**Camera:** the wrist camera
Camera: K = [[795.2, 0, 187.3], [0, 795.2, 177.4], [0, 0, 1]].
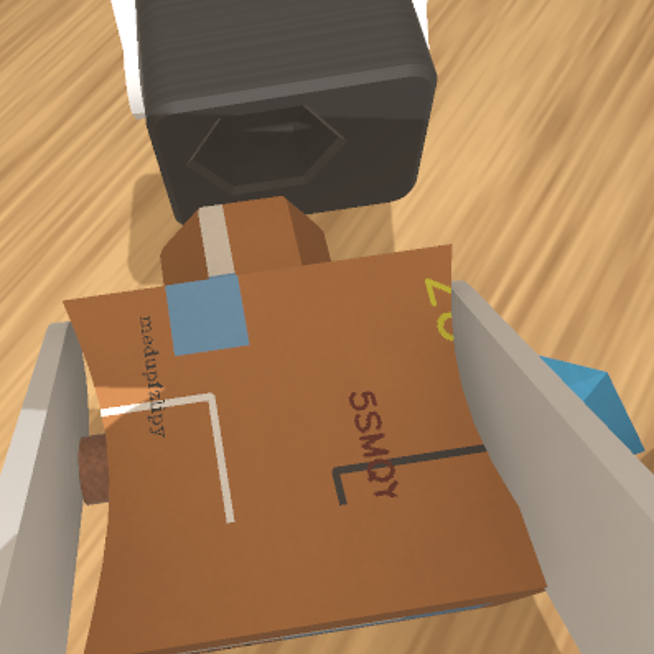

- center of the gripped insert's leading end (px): (240, 236)
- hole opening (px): (266, 153)
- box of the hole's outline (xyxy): [196, 111, 335, 190]
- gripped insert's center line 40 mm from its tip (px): (307, 580)
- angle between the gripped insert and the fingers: 40°
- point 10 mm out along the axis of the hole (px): (276, 211)
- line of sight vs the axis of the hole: 57°
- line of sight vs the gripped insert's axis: 62°
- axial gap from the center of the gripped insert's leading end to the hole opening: 18.1 mm
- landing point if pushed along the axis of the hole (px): (224, 122)
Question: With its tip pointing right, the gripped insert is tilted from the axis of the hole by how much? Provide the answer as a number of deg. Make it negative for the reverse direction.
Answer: -2
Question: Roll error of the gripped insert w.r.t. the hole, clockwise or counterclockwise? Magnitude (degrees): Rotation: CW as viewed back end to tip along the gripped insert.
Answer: clockwise, 5°
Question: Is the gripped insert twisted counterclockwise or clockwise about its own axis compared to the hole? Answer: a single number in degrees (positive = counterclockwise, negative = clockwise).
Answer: -5
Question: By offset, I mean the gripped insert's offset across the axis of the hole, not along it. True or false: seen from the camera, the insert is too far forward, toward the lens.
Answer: True
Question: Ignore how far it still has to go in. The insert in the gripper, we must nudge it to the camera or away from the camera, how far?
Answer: Away from the camera, 9.5 mm.
